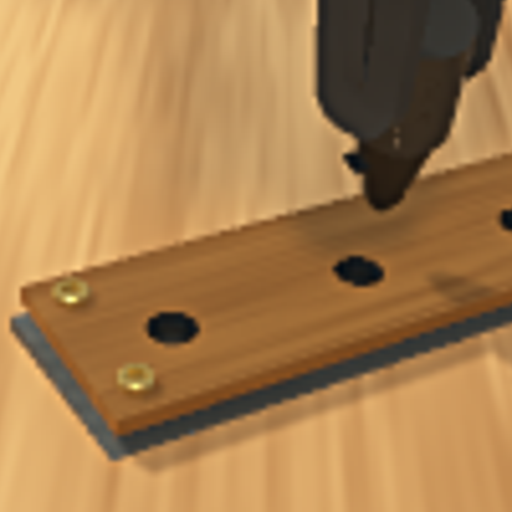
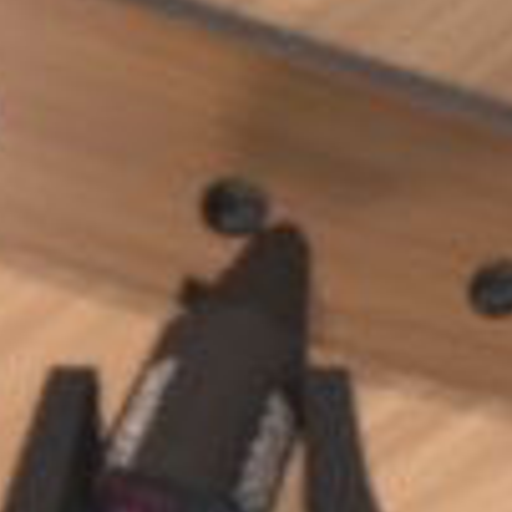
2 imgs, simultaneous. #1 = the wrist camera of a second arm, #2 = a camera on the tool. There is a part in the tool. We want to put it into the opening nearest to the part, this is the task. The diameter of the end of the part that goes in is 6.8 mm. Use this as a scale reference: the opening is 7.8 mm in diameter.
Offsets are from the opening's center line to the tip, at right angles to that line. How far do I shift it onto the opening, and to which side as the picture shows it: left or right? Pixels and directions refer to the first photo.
2 mm to the left

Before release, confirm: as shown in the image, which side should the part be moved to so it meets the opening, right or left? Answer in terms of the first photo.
Left

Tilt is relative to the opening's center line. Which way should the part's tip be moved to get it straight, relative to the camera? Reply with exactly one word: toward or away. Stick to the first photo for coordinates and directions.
toward

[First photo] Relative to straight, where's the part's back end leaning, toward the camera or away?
It's leaning toward the camera.

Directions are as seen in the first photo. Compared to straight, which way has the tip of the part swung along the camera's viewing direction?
Away from the camera

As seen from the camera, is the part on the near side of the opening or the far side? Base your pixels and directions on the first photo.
far

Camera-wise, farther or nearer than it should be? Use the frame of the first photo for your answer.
Farther

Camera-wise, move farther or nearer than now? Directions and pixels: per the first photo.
Nearer

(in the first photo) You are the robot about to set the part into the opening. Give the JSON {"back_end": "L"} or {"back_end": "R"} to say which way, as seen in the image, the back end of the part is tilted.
{"back_end": "R"}

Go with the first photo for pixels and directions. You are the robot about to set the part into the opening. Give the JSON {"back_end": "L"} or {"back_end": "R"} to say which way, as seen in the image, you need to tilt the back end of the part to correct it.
{"back_end": "L"}

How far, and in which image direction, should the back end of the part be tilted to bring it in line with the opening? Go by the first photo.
3° to the left
